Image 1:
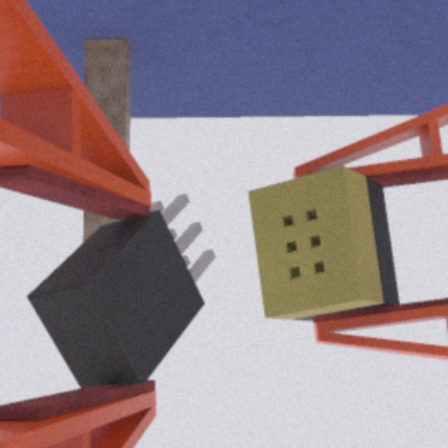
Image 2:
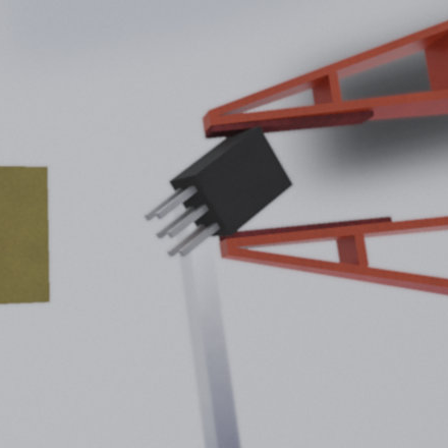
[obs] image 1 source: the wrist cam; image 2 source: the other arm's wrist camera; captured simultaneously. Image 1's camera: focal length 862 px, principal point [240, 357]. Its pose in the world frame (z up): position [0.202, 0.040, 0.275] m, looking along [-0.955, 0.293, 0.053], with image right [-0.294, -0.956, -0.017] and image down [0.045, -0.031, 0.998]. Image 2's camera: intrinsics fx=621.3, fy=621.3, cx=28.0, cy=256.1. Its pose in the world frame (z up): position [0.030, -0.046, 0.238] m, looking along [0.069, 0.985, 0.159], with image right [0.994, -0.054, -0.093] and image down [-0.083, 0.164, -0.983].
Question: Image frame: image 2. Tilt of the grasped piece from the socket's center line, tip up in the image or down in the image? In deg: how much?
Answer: 34° down
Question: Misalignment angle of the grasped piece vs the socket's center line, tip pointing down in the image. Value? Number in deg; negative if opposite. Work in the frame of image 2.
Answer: 34
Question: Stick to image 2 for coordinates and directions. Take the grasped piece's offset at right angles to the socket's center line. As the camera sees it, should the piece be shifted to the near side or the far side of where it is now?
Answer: the near side
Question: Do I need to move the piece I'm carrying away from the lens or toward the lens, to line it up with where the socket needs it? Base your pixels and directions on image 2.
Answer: I need to move it toward the lens.
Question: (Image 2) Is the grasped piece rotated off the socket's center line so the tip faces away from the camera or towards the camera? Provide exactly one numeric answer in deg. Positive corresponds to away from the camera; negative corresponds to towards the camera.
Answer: -4
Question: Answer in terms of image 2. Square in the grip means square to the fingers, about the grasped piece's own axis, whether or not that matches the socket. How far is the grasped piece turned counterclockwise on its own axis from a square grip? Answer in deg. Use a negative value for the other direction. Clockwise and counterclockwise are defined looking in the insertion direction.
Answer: 9
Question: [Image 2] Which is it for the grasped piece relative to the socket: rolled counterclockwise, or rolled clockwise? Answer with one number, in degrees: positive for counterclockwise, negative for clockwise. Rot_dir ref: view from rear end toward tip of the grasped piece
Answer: 0
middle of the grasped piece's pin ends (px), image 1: [184, 229]
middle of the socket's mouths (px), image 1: [303, 243]
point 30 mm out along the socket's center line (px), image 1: [226, 223]
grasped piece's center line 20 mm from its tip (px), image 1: [127, 293]
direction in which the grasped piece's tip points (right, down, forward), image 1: [0.37, -0.57, 0.74]
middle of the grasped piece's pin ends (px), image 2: [164, 235]
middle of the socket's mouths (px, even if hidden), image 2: [34, 236]
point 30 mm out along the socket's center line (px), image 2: [168, 234]
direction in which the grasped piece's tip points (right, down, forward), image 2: [-0.77, 0.58, -0.26]
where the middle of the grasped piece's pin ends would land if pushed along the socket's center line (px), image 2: [26, 237]
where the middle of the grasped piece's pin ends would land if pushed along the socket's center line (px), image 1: [273, 249]
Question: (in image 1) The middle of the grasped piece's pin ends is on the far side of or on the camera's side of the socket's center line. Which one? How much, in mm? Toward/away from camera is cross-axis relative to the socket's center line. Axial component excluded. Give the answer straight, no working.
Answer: 5.9 mm to the far side
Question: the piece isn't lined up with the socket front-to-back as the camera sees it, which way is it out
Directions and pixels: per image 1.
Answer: back, away from the camera
